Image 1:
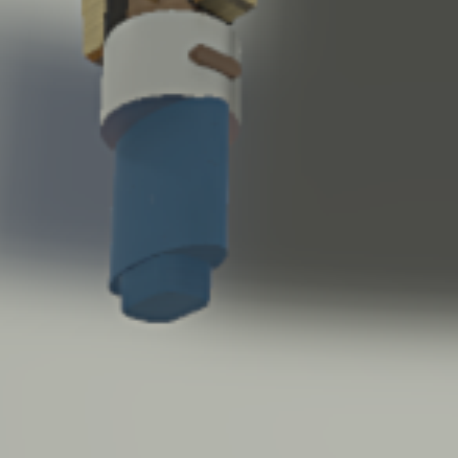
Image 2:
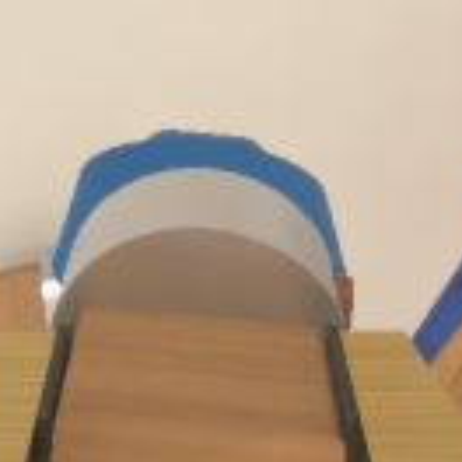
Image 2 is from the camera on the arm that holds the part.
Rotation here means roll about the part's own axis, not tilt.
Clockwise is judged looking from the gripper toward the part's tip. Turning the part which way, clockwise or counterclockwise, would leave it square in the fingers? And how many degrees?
6 degrees counterclockwise
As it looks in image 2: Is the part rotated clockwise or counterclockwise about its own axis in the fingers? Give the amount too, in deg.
6 degrees clockwise
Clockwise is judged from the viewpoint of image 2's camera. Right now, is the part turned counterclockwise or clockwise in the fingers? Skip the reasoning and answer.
Clockwise
